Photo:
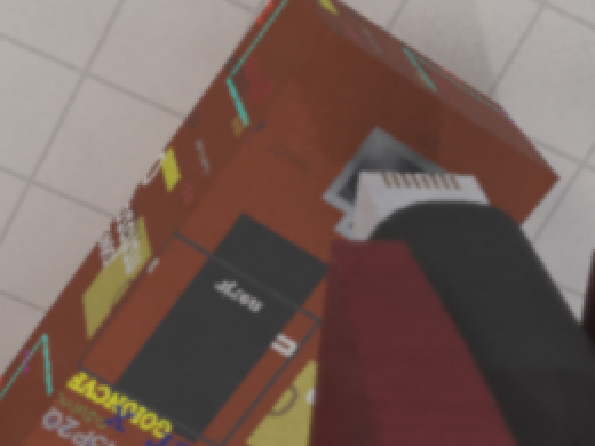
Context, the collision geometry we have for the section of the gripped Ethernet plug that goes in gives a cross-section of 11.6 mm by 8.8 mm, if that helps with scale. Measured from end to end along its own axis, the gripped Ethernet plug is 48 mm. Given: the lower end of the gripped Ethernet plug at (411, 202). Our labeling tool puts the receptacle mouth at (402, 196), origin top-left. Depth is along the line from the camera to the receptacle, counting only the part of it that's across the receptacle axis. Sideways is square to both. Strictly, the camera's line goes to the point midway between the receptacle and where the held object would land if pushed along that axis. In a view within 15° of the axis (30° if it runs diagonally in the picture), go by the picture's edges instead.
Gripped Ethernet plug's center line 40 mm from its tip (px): (504, 392)
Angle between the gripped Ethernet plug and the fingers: 4°
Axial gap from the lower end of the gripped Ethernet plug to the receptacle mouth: 3.8 mm
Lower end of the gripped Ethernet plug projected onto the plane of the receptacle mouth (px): (403, 189)
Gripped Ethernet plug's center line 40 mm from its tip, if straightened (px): (516, 378)
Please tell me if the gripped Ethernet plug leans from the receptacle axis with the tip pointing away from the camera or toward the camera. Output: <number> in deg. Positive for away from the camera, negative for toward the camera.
-1
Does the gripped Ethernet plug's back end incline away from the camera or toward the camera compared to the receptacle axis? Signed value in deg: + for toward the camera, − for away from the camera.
-1
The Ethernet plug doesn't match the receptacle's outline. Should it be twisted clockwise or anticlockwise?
clockwise
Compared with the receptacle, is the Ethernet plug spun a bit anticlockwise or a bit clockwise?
anticlockwise
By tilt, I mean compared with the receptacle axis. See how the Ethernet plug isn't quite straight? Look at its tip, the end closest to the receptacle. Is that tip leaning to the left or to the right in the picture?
Right
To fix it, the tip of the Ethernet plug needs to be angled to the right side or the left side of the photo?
It needs to be angled to the left side.
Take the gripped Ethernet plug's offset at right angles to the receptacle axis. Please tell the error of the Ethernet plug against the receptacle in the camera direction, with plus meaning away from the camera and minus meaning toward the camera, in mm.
-0.7 mm
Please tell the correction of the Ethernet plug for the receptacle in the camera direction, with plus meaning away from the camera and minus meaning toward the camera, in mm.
+0.7 mm
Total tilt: 2°
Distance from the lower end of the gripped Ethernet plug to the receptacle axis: 0.8 mm
